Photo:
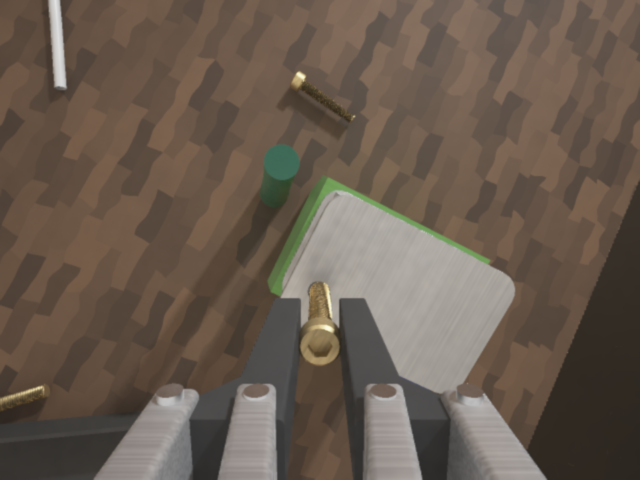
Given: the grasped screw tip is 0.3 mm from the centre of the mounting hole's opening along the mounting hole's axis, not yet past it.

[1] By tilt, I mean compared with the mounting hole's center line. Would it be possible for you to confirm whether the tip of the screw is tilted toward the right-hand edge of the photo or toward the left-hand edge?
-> It is tilted toward the right-hand edge.
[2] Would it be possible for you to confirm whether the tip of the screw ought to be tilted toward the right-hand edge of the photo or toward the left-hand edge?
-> It ought to be tilted toward the left-hand edge.
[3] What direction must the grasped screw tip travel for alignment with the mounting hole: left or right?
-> left
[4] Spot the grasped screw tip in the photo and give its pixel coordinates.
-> (320, 290)
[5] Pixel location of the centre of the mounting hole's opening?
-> (318, 291)
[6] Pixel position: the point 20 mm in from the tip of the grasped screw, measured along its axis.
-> (320, 309)
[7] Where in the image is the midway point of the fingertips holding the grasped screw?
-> (319, 321)
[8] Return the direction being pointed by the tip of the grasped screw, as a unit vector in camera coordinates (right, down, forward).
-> [0.00, -0.19, 0.98]
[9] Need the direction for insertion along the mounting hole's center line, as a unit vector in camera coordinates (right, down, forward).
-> [-0.04, -0.18, 0.98]
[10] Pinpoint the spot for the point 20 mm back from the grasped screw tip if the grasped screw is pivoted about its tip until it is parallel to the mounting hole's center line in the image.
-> (322, 308)
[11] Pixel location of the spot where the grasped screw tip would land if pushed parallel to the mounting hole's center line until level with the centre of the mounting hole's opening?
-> (319, 290)
